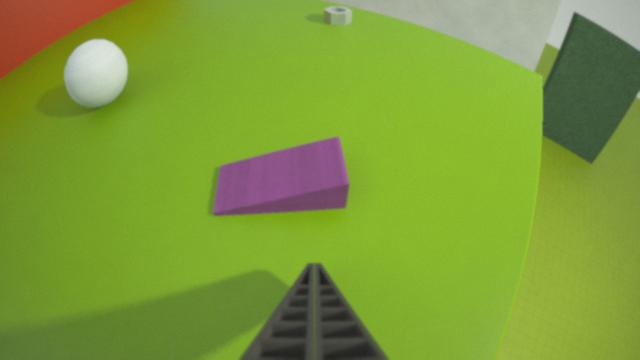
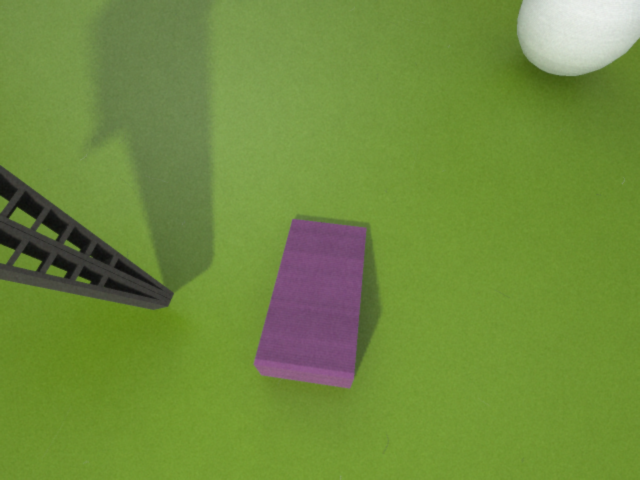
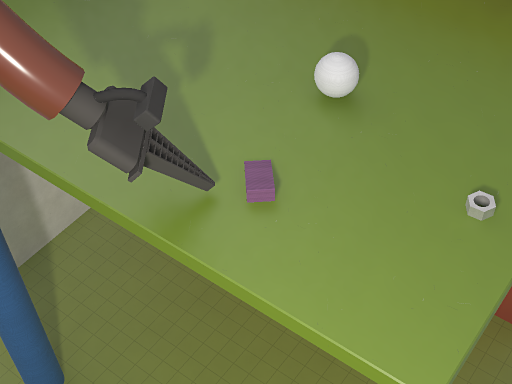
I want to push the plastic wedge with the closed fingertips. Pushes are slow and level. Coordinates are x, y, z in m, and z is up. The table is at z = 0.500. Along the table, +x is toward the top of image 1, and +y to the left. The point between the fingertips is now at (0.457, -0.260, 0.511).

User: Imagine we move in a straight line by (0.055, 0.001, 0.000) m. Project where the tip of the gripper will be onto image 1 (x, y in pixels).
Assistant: (314, 186)

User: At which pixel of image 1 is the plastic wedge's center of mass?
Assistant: (294, 178)

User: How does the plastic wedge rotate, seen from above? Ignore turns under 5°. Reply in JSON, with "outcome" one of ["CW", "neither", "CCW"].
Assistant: {"outcome": "CCW"}
